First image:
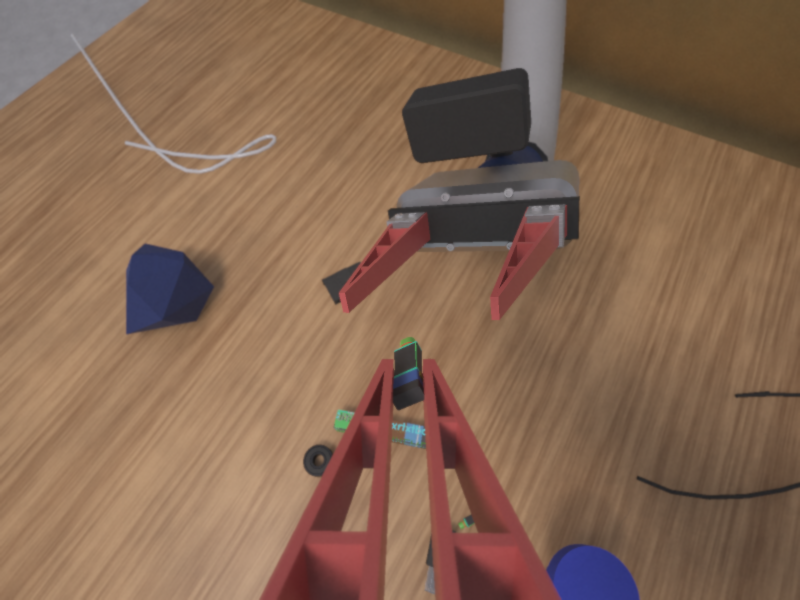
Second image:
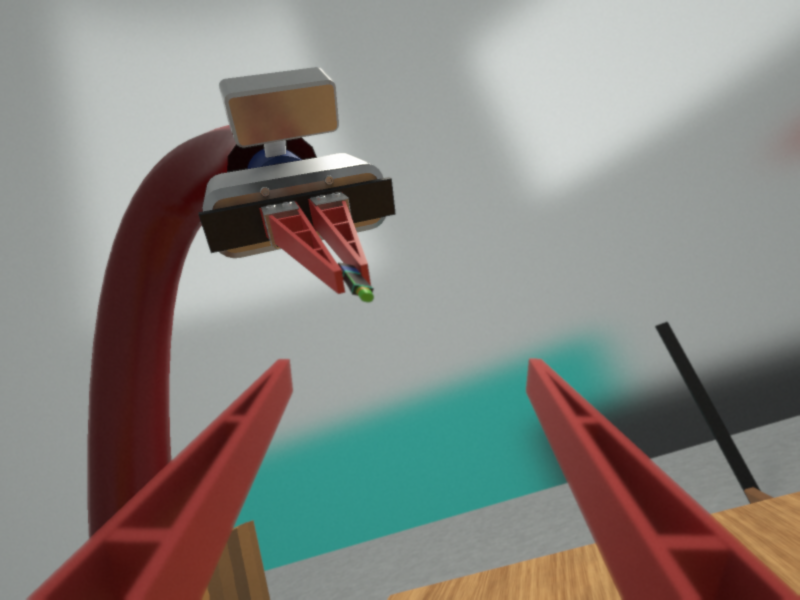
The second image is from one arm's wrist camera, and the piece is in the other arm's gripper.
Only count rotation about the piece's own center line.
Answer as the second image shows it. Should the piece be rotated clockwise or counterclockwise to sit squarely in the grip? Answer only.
counterclockwise
